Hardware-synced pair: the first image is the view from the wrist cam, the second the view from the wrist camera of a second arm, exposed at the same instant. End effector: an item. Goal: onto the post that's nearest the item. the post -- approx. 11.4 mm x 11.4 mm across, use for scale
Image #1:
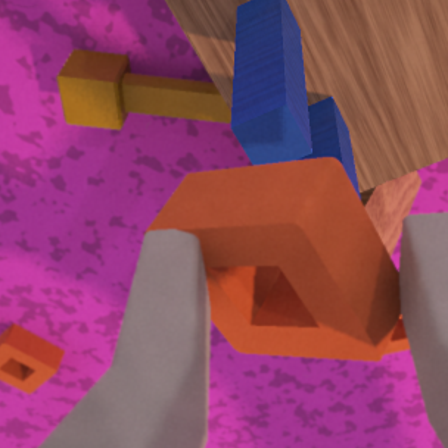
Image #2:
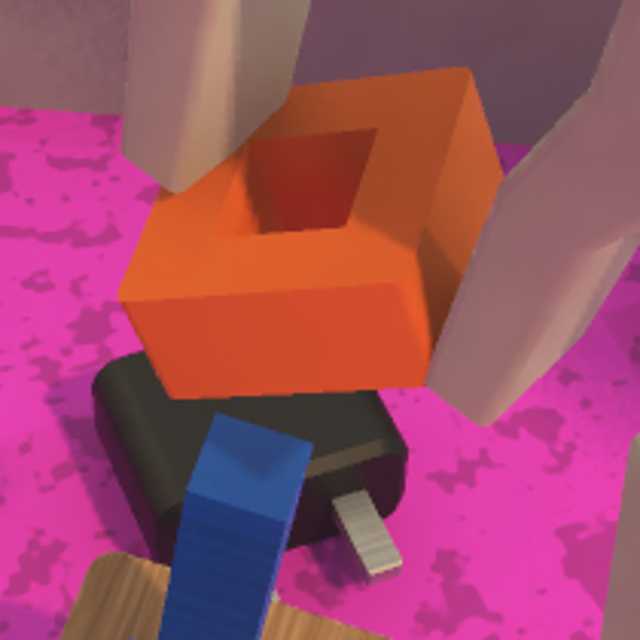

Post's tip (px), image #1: (272,140)
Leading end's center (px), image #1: (299,234)
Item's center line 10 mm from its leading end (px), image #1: (272,282)
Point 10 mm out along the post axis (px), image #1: (273,170)
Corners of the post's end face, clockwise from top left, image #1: (230,128), (286,104), (312,153), (259,175)
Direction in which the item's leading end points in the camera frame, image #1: [0.37, -0.75, 0.55]
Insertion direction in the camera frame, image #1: [-0.08, -0.67, 0.73]
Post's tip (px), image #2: (250,466)
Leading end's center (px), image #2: (337,287)
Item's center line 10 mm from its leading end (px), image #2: (305,208)
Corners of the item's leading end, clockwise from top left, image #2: (242,198), (508,174), (447,388), (164,402)
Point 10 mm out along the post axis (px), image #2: (263,410)
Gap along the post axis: 31.5 mm
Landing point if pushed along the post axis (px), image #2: (288,477)
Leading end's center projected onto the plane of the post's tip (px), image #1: (292,131)

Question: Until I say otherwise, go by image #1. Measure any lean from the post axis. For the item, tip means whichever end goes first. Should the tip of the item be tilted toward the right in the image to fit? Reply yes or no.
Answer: no

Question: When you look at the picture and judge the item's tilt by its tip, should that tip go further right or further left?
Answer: The tip should go further left.

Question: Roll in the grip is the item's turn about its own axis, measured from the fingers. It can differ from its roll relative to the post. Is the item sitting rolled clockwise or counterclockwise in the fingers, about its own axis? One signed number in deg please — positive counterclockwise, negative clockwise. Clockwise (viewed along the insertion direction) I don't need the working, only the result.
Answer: +28

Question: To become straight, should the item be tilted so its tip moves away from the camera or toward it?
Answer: It should be tilted so its tip moves away from the camera.

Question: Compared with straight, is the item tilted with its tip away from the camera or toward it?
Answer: It's tilted with its tip toward the camera.

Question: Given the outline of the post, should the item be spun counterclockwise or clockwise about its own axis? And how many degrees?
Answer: Clockwise, 1°

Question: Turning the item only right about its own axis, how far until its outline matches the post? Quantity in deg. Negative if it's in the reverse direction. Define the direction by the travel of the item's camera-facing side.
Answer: +1

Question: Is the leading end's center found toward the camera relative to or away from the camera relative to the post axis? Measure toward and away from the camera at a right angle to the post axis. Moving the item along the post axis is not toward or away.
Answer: Toward

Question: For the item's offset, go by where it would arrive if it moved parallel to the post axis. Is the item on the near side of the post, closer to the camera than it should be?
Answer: Yes

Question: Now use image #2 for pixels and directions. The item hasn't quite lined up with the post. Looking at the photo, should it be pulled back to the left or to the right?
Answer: It should be pulled back to the left.

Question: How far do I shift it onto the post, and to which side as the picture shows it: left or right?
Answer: 4.3 mm to the left
